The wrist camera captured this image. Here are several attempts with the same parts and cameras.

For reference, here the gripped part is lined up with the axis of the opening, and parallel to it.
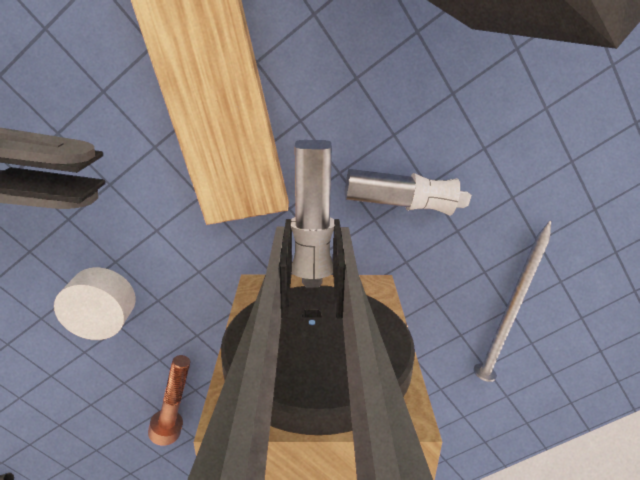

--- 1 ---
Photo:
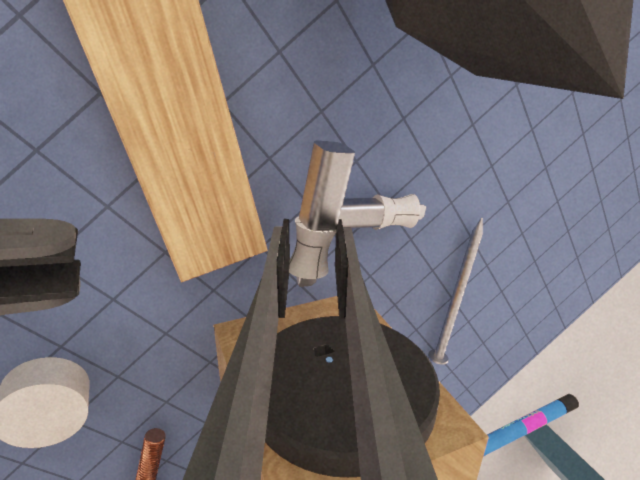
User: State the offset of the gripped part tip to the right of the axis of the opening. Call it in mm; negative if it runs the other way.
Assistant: -6
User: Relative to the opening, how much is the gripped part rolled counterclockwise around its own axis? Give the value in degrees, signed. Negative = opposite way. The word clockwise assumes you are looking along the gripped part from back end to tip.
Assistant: 3
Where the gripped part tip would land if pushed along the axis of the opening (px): [304, 337]
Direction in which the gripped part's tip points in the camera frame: [-0.20, 0.87, 0.45]
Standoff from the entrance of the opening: 22 mm

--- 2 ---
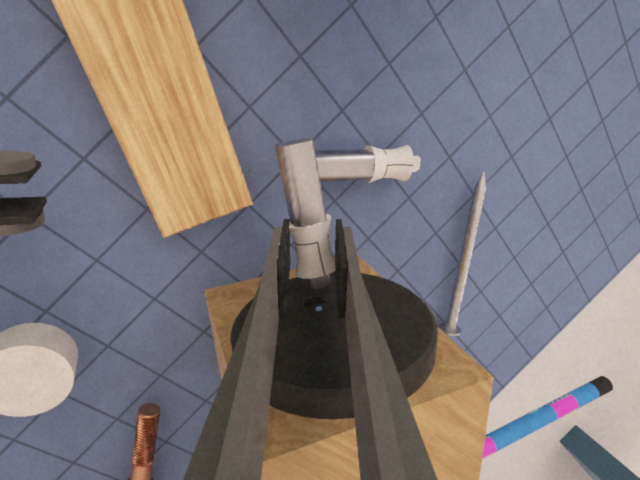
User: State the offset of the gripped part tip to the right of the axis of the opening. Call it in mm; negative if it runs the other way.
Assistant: 3
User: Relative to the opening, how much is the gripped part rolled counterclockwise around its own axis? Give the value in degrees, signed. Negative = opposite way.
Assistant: -2
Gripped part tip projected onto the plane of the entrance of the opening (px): [320, 294]
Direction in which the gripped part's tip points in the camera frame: [0.17, 0.93, 0.34]
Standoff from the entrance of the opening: 3 mm
